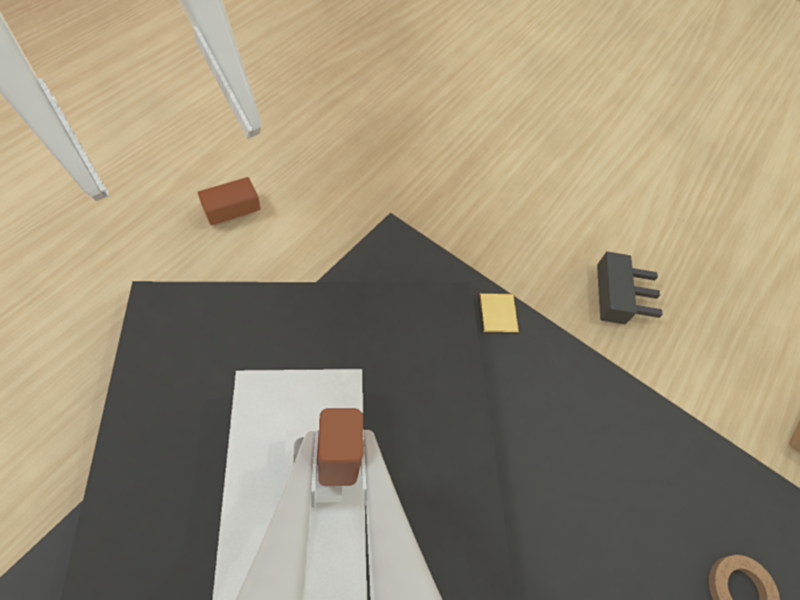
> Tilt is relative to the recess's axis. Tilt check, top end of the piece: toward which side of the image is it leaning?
Right

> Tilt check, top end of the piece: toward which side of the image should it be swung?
Left

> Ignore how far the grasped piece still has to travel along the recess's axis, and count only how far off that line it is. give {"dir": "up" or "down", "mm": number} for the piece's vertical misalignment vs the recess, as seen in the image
{"dir": "down", "mm": 0.8}

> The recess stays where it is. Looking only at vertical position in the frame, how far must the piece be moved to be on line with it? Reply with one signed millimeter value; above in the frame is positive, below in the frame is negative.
+0.8 mm

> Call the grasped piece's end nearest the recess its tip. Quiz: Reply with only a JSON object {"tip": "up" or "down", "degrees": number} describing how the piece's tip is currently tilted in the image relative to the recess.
{"tip": "down", "degrees": 2}

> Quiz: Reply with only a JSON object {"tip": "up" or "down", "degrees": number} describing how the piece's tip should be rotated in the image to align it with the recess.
{"tip": "up", "degrees": 2}

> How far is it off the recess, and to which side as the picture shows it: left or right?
8.6 mm to the right

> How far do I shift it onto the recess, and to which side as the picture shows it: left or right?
8.6 mm to the left
